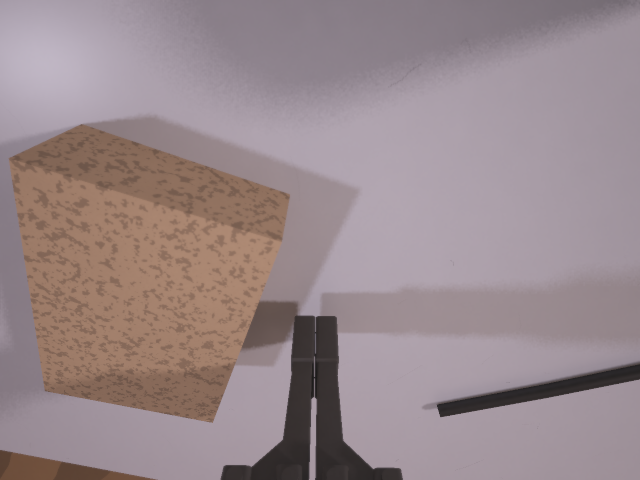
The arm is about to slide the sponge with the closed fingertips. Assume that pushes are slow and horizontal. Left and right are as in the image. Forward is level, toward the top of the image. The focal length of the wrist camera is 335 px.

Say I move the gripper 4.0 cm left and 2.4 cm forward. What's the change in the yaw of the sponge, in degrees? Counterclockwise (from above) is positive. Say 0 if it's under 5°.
17
